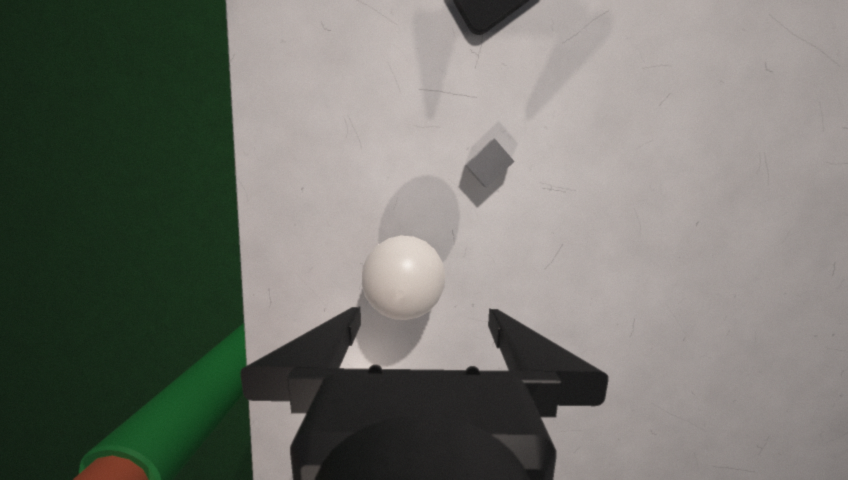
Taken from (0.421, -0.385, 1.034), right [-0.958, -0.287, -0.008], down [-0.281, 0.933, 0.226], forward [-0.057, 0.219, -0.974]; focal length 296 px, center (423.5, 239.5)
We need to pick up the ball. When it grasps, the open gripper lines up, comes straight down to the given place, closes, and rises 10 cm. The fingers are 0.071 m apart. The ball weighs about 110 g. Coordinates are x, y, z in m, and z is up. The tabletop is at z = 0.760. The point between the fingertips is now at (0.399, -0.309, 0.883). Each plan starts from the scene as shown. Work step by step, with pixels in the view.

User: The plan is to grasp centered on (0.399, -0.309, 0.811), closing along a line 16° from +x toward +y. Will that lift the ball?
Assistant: Open fingertips: (380, 272) and (469, 273)
Their height above the table: 0.051 m
Way in: a finger hits the ball at (377, 284).
Answer: No.

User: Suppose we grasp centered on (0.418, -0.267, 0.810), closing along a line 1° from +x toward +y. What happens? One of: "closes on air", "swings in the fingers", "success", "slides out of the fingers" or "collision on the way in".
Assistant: Open fingertips: (345, 301) and (429, 323)
Their height above the table: 0.050 m
Way in: clear.
The fingers overlap it by 0.012 m from their tips.
They meet a corner or a slope.
That's too steep for friction to hold.
Answer: slides out of the fingers

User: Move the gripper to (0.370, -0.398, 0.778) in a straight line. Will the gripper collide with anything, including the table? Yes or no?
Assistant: Path of the gripper's tip: (424, 316) to (489, 173)
Height above the table: 0.123 m to 0.018 m
Nothing is in the way.
Answer: No

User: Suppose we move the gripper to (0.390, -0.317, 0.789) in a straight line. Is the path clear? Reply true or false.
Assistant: Path of the gripper's tip: (424, 316) to (437, 259)
Height above the table: 0.123 m to 0.029 m
After 0.055 m, a finger hits the ball at (385, 282).
Answer: false
